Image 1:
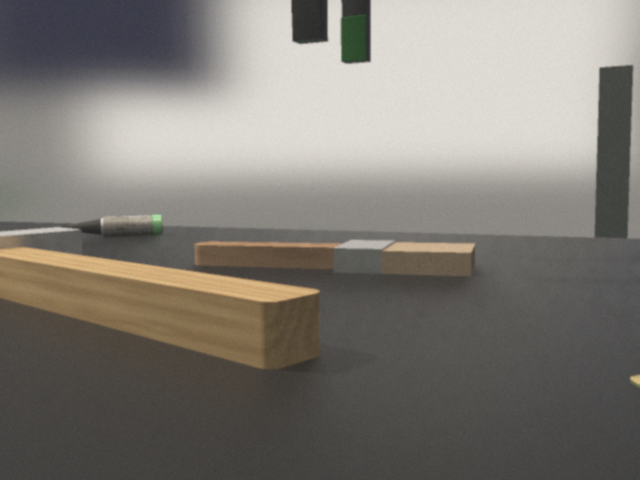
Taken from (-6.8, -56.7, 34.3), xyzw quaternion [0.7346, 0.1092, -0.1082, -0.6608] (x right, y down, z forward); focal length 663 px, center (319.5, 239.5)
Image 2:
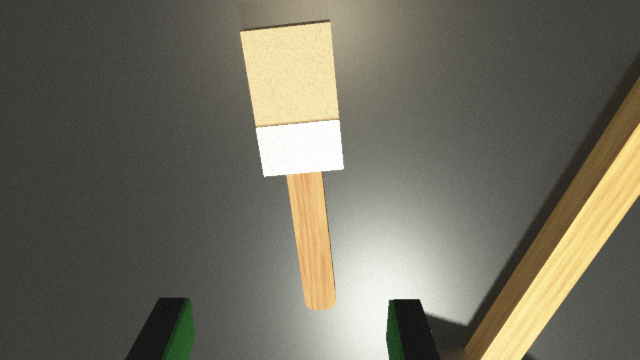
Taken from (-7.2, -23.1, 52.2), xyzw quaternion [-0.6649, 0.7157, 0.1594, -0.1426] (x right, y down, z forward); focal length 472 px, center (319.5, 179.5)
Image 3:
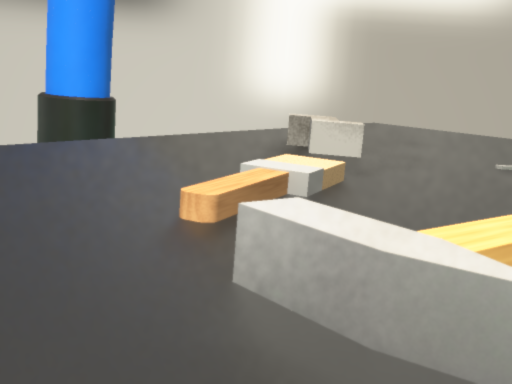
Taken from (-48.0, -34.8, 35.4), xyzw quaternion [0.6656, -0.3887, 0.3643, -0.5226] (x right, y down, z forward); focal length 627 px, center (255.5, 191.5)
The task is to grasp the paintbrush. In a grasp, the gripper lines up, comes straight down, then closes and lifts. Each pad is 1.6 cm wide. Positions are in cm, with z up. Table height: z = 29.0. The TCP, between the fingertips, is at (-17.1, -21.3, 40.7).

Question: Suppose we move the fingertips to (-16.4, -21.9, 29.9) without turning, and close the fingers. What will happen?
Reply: It's held firmly, and lifts cleanly.
